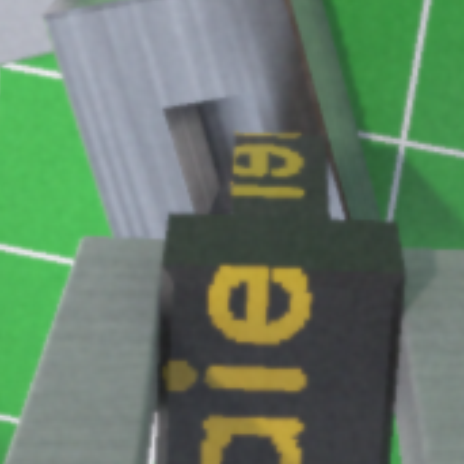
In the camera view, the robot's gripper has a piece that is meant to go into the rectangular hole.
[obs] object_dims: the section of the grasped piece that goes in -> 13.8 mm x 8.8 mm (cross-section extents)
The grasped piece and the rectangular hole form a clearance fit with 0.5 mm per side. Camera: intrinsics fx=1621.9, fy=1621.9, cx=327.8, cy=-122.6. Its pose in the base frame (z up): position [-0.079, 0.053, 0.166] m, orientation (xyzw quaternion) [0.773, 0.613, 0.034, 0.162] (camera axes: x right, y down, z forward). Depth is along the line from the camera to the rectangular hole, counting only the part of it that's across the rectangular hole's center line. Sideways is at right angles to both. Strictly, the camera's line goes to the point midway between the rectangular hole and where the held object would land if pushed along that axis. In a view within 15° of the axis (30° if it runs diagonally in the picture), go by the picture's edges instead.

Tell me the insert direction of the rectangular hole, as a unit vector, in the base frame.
[0.00, 0.00, -1.00]
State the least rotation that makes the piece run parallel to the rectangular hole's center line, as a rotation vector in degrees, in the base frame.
[11, 0, 0]
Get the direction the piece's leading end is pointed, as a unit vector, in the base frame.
[-0.01, -0.19, -0.98]
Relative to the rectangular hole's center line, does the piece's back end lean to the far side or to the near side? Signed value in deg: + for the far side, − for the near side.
-6
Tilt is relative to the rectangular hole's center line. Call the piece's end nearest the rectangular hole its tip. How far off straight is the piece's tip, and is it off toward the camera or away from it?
6°, away from the camera
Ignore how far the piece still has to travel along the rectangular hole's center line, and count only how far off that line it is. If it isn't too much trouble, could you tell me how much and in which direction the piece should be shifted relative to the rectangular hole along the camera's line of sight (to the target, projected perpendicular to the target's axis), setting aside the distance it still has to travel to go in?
3.9 mm away from the camera
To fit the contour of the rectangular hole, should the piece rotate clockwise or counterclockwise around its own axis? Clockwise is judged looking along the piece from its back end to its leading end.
Counterclockwise
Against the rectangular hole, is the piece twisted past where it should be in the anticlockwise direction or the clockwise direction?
clockwise
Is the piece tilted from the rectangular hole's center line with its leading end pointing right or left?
Left
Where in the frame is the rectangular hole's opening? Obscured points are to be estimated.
(225, 163)
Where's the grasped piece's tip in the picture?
(276, 194)
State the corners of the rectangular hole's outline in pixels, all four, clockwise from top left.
(162, 108), (251, 92), (287, 218), (200, 232)
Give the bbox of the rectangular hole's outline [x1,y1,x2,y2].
[162, 92, 287, 232]
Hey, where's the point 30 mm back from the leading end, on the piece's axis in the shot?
(277, 356)
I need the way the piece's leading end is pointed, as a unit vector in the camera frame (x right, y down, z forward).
[-0.04, -0.26, 0.97]
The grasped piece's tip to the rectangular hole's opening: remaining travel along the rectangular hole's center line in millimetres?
8.6 mm
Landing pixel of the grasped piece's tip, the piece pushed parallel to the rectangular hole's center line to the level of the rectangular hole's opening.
(290, 155)
